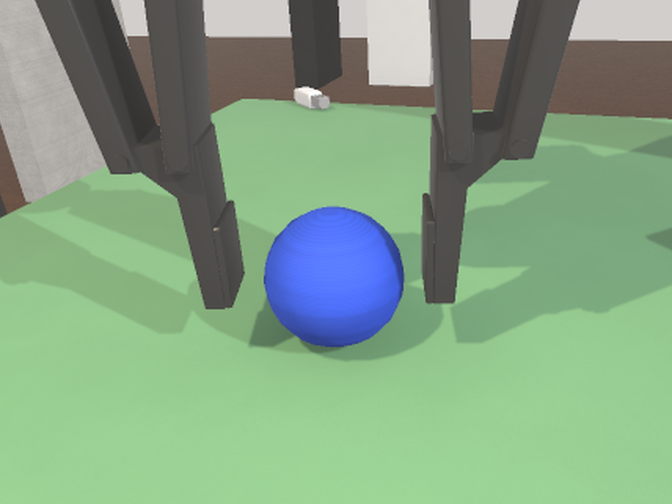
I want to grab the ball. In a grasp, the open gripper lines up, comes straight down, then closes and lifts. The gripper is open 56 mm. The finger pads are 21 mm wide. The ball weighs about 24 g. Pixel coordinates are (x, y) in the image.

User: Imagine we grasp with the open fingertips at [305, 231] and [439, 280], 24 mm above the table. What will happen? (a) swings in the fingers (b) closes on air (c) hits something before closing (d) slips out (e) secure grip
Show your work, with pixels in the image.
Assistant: Way in: clear.
The fingers overlap it by 18 mm from their tips.
Width at the pads: 40 mm
Once gripped, the pads press on it about 15° from head-on.
Weight: about 24 g
Center of mass: [334, 277], 12 mm horizontally from the middle of where it's gripped
The pads can hold that.
Answer: e
